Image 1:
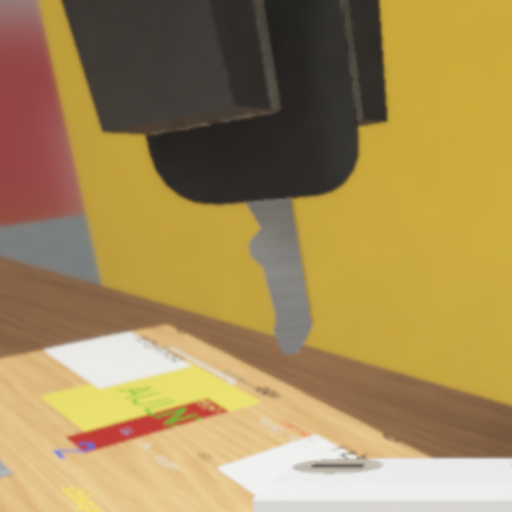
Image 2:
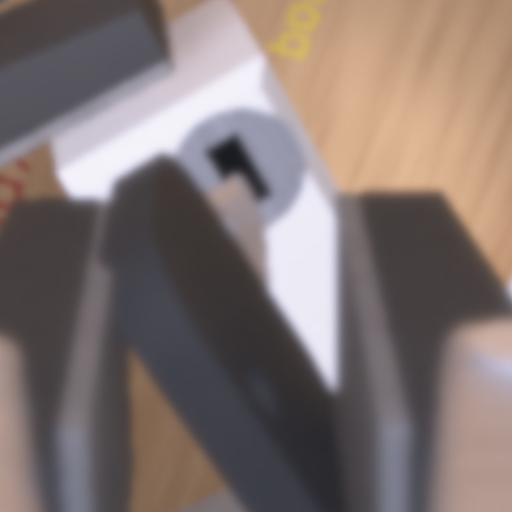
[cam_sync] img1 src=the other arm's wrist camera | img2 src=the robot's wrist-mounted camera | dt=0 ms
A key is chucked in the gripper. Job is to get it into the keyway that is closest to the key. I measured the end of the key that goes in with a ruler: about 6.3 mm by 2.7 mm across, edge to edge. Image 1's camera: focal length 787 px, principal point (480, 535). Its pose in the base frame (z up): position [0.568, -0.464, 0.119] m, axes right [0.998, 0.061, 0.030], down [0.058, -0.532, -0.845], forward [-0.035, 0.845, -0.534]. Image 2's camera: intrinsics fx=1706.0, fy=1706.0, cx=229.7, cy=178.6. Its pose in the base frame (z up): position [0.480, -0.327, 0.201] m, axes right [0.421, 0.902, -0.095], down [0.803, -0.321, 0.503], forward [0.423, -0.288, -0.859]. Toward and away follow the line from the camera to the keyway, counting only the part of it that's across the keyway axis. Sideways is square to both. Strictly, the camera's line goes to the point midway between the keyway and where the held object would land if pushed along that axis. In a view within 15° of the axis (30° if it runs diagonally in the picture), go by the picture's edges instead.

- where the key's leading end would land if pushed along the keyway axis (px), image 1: (299, 466)

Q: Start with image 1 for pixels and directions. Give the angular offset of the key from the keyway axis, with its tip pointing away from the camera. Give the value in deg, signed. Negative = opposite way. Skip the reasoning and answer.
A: 6

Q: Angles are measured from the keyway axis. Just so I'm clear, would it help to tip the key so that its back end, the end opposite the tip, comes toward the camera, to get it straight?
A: No
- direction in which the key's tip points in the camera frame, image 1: [0.09, 0.92, 0.37]
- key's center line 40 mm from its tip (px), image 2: (236, 426)
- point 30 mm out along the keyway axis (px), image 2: (304, 313)
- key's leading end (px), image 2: (230, 191)
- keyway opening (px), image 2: (238, 172)
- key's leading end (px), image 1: (292, 351)
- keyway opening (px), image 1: (338, 465)
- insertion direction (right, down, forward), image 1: [0.00, 0.97, 0.26]
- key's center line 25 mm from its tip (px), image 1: (255, 138)
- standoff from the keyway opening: 15.1 mm

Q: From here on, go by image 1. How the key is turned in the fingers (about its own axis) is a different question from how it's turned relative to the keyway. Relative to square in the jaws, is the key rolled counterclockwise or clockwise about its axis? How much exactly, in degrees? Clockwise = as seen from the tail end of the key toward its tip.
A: counterclockwise, 31°
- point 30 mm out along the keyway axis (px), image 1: (326, 230)
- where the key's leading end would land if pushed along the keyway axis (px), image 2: (204, 131)

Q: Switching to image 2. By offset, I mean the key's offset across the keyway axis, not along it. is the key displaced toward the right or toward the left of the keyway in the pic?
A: toward the left

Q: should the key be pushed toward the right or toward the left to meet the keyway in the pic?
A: toward the right

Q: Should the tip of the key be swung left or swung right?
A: It should be swung left.

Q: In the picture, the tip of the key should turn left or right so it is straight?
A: left
